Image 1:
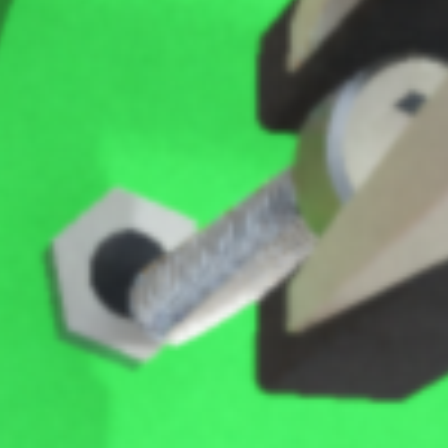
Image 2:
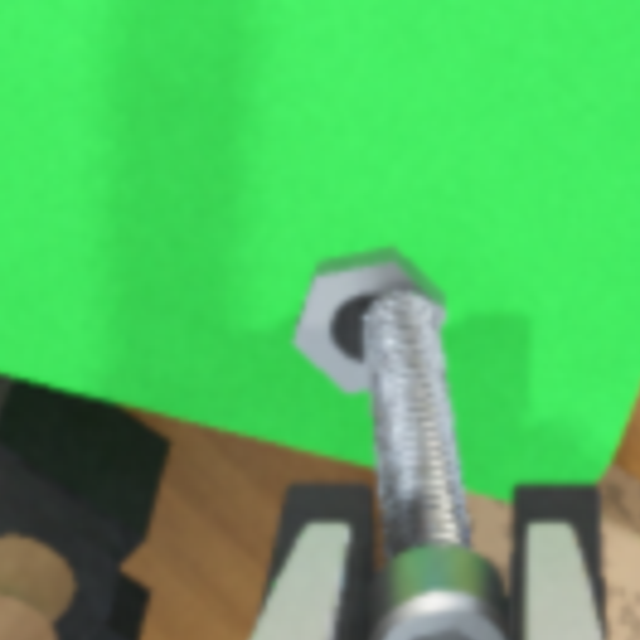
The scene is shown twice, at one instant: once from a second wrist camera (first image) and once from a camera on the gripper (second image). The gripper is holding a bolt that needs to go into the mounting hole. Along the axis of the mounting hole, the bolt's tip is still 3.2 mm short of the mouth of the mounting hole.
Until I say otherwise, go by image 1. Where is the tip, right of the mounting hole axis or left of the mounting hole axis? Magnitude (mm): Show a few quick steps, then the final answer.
Tip at [167, 302], mounting hole at [131, 274]
Gap along the axis ≈ 3.2 mm
Pushed straight in, it lands at [156, 311]
Its miss has a component of 25.5 px right
Scale that way ≈ 9.53 px/mm
Offset = 25.5 / 9.53 = 2.7 mm
Answer: right, 2.7 mm

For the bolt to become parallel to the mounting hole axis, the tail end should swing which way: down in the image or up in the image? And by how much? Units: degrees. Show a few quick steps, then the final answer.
Tip at [167, 302]
30 mm back along its center line: [292, 223]
If it were straight, that would be at [299, 187]
The difference has a component of 35.9 px down in the image
At about 12.67 px/mm, that's 35.9 / 12.67 = 2.8 mm
Its tail end leans asin(2.8 / 30) = 5° that way, so its tip points up in the image
Answer: up, 5°

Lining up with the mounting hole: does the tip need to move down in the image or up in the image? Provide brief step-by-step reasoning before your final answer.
Tip at [167, 302], mounting hole at [131, 274]
Gap along the axis ≈ 3.2 mm
Pushed straight in, it lands at [156, 311]
Its miss has a component of 36.2 px down in the image
Scale that way ≈ 10.14 px/mm
Offset = 36.2 / 10.14 = 3.6 mm
Answer: up

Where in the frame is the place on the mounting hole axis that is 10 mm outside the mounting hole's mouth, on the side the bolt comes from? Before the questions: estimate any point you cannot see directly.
[166, 239]

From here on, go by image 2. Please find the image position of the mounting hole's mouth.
[370, 328]

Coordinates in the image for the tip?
[400, 321]

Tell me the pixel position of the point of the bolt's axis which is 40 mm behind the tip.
[430, 572]

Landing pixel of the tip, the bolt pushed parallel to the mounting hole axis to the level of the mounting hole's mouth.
[401, 306]
